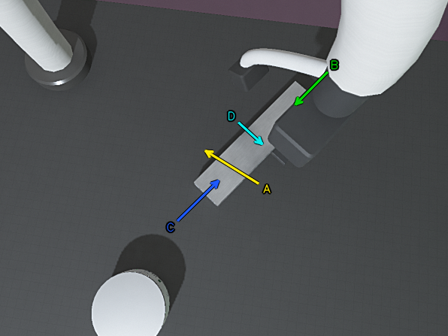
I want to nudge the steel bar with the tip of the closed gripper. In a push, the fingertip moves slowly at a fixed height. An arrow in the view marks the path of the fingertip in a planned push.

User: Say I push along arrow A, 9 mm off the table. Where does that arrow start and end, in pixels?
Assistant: From [258, 183] to [206, 151]

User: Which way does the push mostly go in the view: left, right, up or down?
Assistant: left

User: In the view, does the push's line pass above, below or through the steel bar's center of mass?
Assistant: Below it

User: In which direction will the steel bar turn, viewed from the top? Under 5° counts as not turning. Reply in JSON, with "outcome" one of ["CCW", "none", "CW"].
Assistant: {"outcome": "CW"}
